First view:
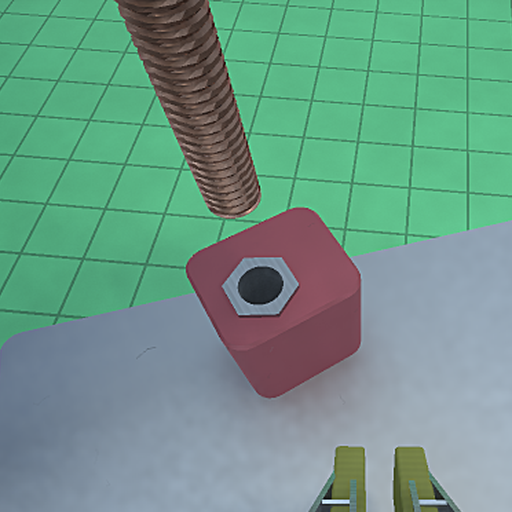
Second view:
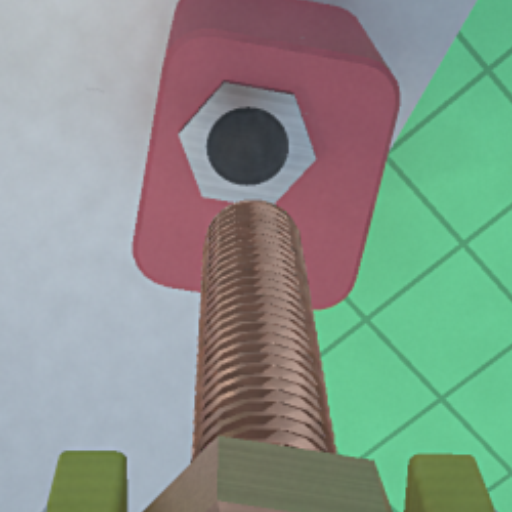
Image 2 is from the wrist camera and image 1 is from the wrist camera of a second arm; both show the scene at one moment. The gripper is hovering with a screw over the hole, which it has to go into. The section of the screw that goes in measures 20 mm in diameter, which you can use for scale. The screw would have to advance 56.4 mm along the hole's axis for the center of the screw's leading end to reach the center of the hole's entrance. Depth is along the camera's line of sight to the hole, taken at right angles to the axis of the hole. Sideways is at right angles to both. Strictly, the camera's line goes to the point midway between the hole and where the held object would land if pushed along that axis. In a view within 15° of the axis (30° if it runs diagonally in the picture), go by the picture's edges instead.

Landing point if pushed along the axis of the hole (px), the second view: (245, 155)
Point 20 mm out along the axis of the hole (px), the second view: (249, 173)
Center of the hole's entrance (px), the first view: (260, 285)
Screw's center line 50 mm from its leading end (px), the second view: (259, 367)
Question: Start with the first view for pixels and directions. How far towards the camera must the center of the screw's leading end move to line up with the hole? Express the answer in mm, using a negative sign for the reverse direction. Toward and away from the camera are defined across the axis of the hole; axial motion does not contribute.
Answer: 0.3
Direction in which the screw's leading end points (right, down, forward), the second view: [-0.01, -0.34, 0.94]
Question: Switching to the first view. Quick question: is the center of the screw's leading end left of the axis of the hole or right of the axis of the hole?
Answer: Right
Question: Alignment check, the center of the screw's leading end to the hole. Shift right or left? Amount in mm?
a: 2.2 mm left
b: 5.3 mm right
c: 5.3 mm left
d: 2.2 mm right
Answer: a
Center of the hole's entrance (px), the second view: (247, 146)
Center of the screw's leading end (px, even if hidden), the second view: (252, 242)
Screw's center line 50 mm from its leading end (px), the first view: (184, 59)
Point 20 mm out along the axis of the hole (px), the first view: (251, 260)
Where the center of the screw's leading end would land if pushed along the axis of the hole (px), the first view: (264, 283)
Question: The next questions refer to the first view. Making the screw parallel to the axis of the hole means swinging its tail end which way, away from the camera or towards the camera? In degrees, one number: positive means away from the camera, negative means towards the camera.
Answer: 0
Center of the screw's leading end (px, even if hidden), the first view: (234, 197)
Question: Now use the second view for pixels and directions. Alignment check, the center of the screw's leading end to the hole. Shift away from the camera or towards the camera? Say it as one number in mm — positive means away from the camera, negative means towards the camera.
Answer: -2.1
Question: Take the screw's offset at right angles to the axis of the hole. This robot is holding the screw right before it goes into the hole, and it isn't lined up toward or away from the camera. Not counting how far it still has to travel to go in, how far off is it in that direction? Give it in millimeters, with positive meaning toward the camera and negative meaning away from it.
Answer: -2.1 mm
